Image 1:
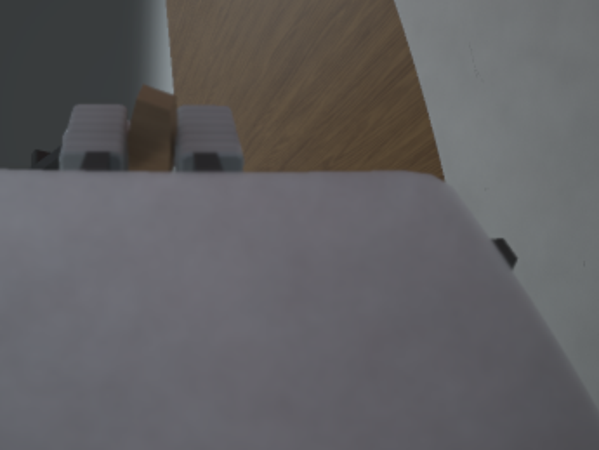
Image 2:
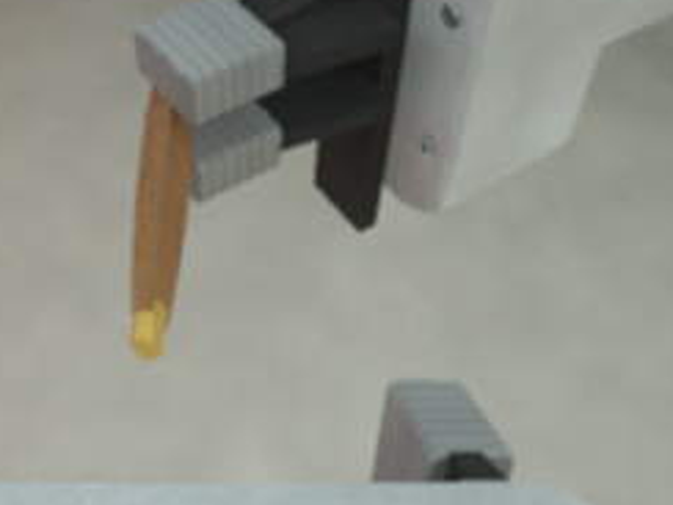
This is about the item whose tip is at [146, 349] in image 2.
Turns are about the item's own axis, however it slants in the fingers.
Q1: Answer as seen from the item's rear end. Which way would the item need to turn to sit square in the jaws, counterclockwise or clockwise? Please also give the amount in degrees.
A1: Counterclockwise, 20.0°
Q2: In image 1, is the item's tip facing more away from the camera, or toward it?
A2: Away
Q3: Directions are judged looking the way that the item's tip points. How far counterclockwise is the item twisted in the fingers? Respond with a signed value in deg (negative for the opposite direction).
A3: -20.0
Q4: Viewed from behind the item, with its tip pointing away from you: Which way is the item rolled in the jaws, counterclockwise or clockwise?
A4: Clockwise
